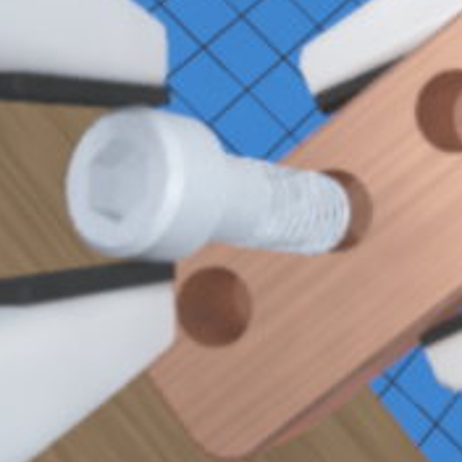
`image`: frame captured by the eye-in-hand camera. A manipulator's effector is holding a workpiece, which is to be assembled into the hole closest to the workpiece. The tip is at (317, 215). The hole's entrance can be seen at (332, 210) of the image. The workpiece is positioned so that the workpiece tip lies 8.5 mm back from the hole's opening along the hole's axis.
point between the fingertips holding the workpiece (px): (145, 184)
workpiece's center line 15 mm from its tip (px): (214, 196)
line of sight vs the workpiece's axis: 37°
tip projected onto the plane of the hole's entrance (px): (347, 212)
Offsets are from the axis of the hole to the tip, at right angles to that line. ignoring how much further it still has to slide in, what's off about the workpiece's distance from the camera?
it's too close
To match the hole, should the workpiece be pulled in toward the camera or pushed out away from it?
Pushed out
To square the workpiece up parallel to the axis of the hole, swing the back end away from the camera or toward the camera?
toward
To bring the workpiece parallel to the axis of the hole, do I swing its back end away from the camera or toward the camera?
toward
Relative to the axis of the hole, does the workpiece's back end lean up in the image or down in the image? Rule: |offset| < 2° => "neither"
up
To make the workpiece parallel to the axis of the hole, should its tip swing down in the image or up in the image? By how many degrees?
10° up
